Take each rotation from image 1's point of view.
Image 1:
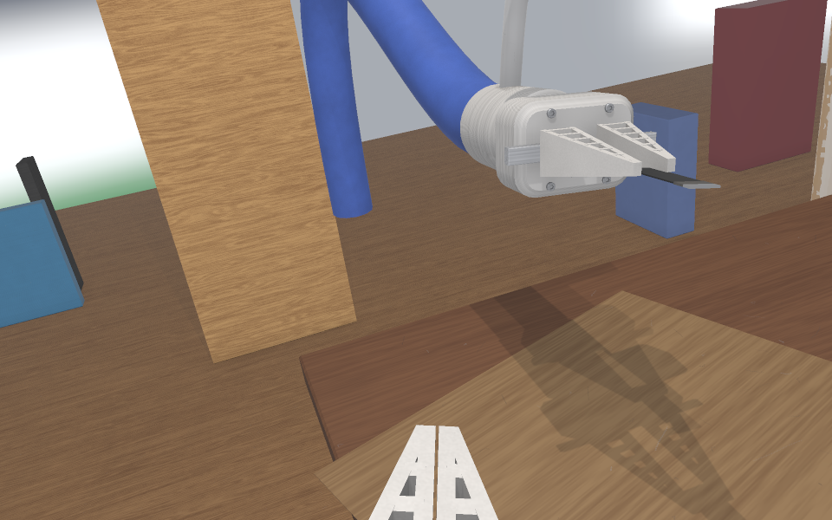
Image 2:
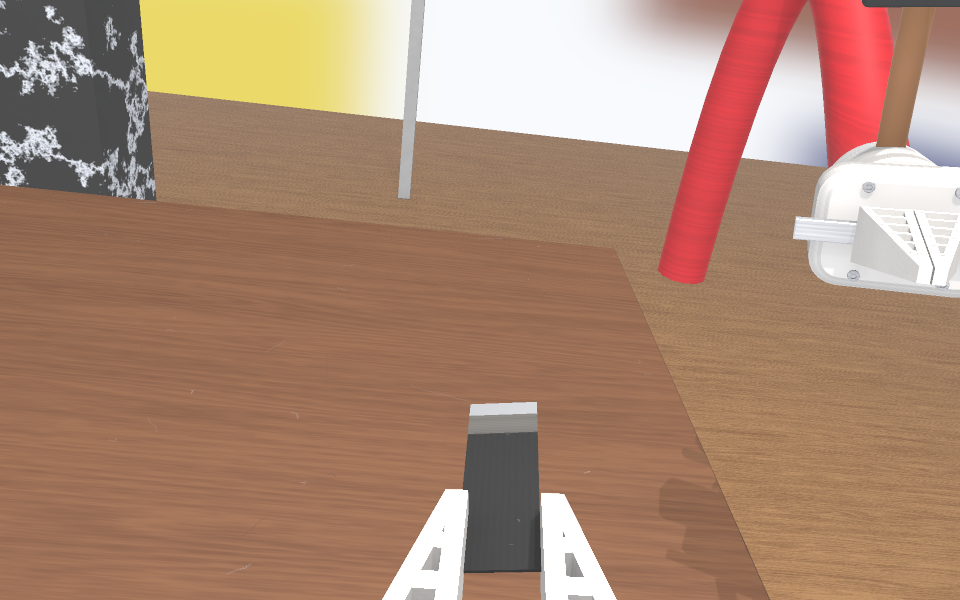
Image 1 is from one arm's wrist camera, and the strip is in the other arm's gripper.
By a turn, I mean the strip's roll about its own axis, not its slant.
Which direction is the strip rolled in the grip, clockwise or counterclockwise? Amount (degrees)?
Clockwise, 5°
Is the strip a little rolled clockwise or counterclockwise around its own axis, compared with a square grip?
Clockwise
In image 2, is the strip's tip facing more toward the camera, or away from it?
Away
